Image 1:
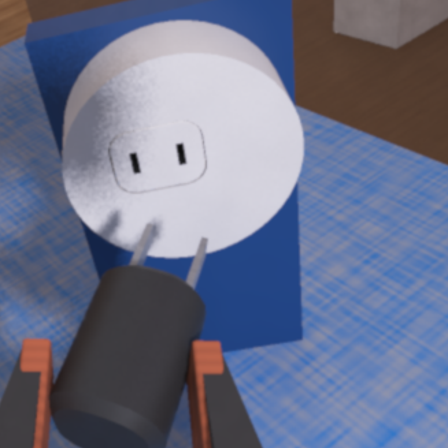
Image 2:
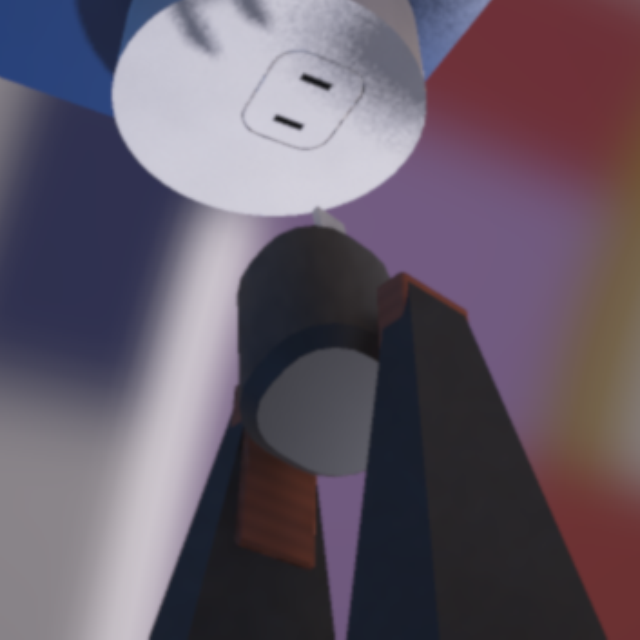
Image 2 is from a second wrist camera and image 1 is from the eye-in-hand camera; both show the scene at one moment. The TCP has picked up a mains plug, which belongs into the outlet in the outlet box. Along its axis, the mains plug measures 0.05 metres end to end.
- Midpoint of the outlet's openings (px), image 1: (158,158)
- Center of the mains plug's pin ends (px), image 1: (176,238)
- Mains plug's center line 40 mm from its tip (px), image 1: (118,391)
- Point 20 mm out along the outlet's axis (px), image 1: (165,202)
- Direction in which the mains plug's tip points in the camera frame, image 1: [0.34, -0.75, 0.56]
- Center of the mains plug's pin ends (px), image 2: (305,242)
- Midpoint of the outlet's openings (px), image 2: (302,102)
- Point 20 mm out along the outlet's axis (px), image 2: (302,172)
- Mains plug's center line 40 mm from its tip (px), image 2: (328,370)
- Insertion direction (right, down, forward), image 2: [-0.02, -0.75, 0.66]
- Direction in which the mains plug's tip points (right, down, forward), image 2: [-0.10, -0.41, 0.90]
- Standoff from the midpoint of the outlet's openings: 35.9 mm
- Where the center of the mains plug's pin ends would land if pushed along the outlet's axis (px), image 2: (304,109)
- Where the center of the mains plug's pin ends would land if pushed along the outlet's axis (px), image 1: (162,153)
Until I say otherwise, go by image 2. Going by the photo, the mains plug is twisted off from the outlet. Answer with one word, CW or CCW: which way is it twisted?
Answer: CW
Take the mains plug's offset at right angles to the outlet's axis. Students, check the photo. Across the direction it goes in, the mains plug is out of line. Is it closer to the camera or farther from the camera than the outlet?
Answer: Farther
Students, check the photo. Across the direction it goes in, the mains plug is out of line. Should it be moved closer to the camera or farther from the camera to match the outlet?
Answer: Closer
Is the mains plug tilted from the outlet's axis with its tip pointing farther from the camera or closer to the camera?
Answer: Farther
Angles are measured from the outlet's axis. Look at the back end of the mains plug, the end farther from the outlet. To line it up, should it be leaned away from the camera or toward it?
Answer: Away
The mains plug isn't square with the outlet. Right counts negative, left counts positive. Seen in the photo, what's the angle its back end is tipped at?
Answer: -4°
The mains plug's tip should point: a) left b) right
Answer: b
